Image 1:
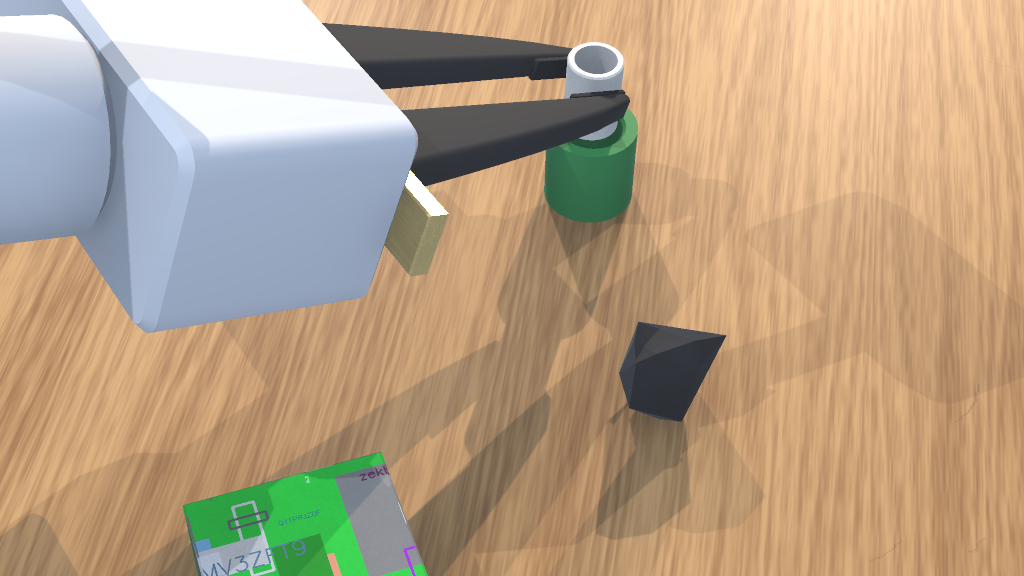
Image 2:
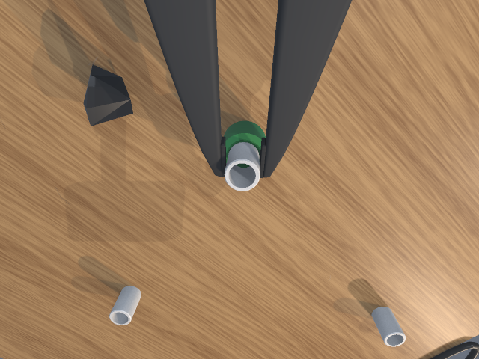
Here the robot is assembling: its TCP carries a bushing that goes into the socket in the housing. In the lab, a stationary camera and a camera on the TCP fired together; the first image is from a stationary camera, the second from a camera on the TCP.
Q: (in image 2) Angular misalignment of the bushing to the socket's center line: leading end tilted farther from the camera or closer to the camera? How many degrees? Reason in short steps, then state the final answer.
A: If it were straight, the bushing would be seen about 20° from end-on
It's seen about 21° from end-on
Its back end leans 21 - 20 = 1° farther from the camera, so its leading end points closer to the camera
Final answer: 1 degree closer

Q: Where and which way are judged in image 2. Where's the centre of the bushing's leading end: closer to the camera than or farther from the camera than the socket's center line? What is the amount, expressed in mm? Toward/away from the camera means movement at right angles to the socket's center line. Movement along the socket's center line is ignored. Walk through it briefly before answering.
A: Image 2: leading end at x=243, y=156, socket at x=244, y=157
Image 1: leading end at x=589, y=121, socket at x=592, y=125
Let g be the gap along the axis, d the offset away from image 2's camera, and s the offset to the right in image 2
s ≈ -0.3 mm
In image 2 it looks -0.3 mm out along the axis: 0.35 g + 0.94 d = -0.3
In image 1 it looks 1.3 mm out along the axis: 0.74 g + 0.41 d + 0.53 s = 1.3
Solving: g = 2.7 mm, d = -1.3 mm
Final answer: 1.3 mm closer
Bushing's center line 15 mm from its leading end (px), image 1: x=593, y=84
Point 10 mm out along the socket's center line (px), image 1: x=594, y=100
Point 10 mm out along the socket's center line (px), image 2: x=244, y=164
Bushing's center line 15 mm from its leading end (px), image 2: x=242, y=167
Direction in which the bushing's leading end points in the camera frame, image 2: [0.05, -0.43, 0.90]
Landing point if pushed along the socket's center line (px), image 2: x=243, y=155
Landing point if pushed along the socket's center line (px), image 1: x=589, y=127
